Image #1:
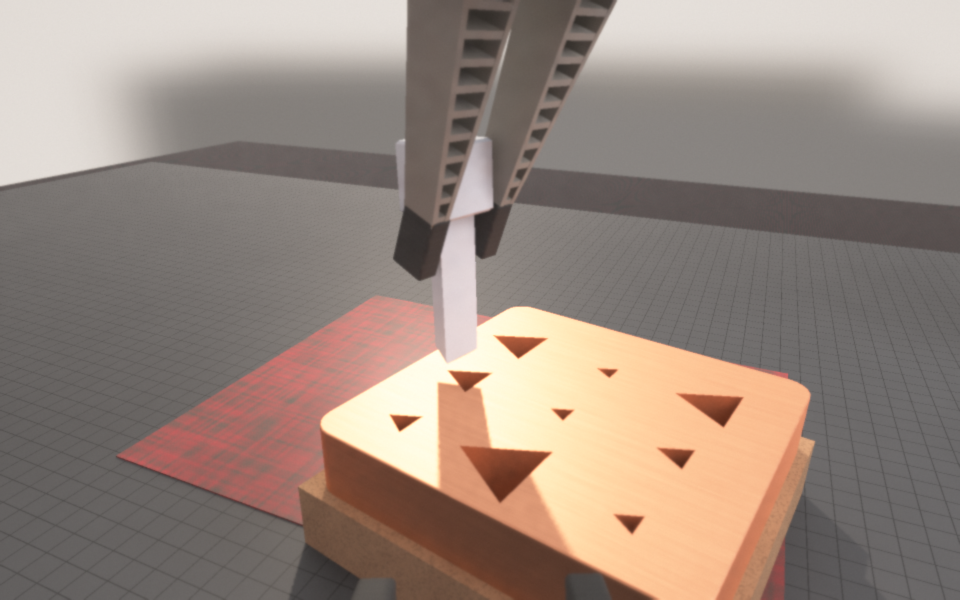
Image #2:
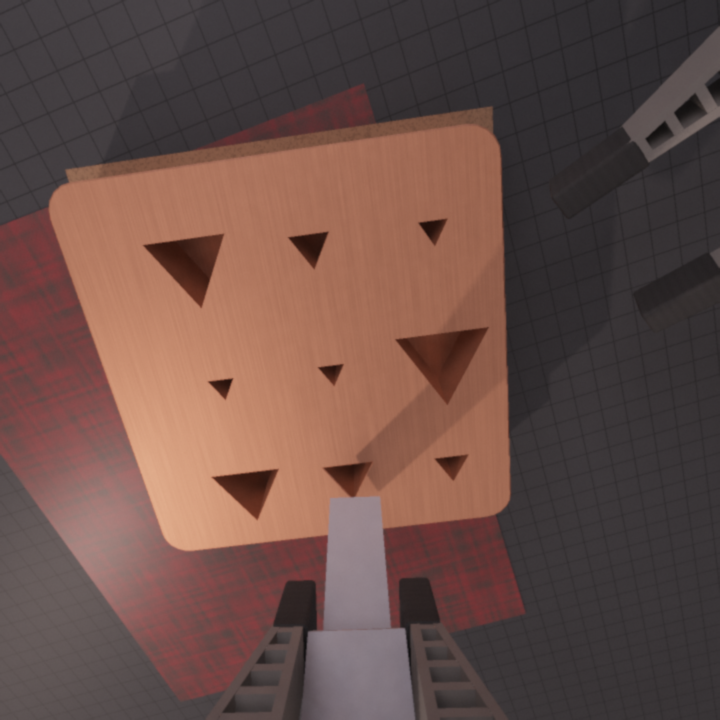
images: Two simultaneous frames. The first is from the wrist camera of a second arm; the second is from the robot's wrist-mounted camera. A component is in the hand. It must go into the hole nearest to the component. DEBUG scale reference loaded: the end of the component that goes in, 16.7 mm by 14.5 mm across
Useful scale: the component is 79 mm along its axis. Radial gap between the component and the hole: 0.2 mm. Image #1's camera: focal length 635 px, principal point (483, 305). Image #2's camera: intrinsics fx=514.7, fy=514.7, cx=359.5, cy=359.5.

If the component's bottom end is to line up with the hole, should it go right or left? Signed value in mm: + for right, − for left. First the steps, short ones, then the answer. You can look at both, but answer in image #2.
Tip at (355, 506), hole at (349, 477)
Gap along the axis ≈ 8.4 mm
Pushed straight in, it lands at (355, 491)
Its miss has a component of 5.6 px right
Scale that way ≈ 2.83 px/mm
Offset = 5.6 / 2.83 = 2.0 mm
So: -2.0
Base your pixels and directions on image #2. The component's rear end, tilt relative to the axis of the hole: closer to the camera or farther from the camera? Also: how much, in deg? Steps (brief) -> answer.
If it were straight, the component would be seen about 38° from end-on
It's seen about 40° from end-on
Its rear end leans 40 - 38 = 2° farther from the camera, so its tip points closer to the camera
So: 2 degrees farther
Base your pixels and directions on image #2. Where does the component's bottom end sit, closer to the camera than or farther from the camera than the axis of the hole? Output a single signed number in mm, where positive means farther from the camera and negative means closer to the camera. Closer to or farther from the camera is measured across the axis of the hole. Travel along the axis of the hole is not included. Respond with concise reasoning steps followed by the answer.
Image #2: tip at (355, 506), hole at (349, 477)
Image #1: tip at (453, 354), hole at (468, 377)
Let g be the gap along the axis, d the offset away from image #2's camera, and s the offset to the right in image #2
s ≈ 2.0 mm
In image #2 it looks 9.8 mm out along the axis: 0.58 g + 0.82 d - 0.01 s = 9.8
In image #1 it looks 8.7 mm out along the axis: 0.87 g + 0.35 d - 0.35 s = 8.7
Solving: g = 8.4 mm, d = 6.1 mm
So: 6.1
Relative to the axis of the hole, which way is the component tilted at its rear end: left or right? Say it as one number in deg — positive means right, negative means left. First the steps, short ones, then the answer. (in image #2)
Tip at (355, 506)
50 mm back along its center line: (357, 640)
If it were straight, that would be at (356, 635)
The difference has a component of 1.6 px right
At about 3.98 px/mm, that's 1.6 / 3.98 = 0.4 mm
Its rear end leans asin(0.4 / 50) = 0° that way
So: 0
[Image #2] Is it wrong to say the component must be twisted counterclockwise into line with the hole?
No
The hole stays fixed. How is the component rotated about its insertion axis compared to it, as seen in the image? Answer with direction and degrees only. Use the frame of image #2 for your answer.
clockwise 6 degrees
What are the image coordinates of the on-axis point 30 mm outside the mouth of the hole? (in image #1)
(468, 304)
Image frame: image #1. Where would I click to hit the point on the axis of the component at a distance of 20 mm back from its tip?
(451, 305)
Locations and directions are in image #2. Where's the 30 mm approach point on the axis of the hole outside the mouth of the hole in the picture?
(349, 537)
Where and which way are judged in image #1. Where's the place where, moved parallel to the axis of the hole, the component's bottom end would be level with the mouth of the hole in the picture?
(453, 374)
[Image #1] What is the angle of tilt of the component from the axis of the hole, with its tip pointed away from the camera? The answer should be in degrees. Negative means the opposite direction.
-1
